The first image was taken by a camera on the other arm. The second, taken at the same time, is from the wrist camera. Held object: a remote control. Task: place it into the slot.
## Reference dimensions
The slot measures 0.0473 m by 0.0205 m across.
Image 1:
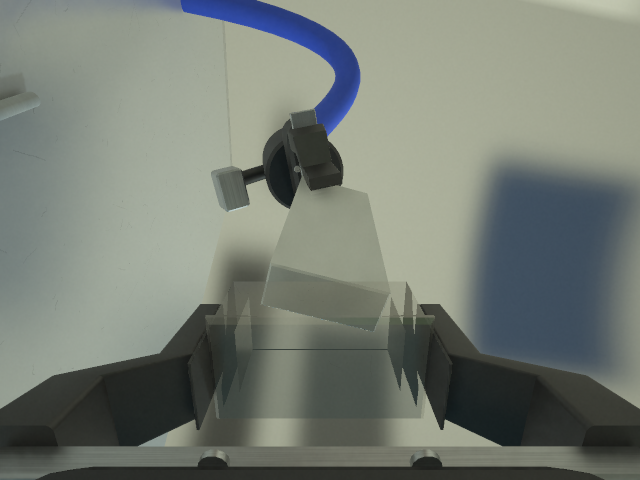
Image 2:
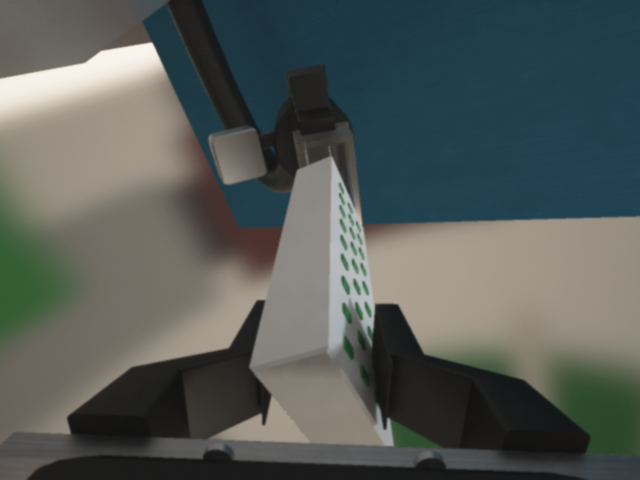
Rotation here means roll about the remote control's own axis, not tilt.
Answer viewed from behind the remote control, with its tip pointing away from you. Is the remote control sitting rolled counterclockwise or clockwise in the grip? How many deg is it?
Counterclockwise, 24°
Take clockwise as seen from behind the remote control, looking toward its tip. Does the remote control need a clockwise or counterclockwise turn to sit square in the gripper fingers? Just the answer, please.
Clockwise
